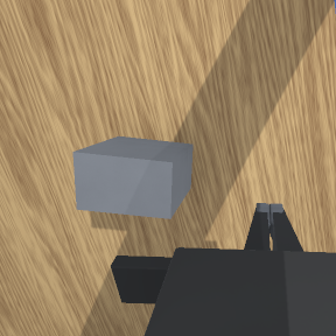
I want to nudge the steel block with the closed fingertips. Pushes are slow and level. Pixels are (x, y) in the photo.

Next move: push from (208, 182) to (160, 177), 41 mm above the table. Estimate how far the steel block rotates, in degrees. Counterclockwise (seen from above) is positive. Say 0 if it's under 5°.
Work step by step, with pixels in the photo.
In the photo, it goes mostly left.
The center of mass is at (141, 173).
The push's line passes through the center of mass.
Pushing left, through the center of mass, slides it with almost no turn.
Answer: 0
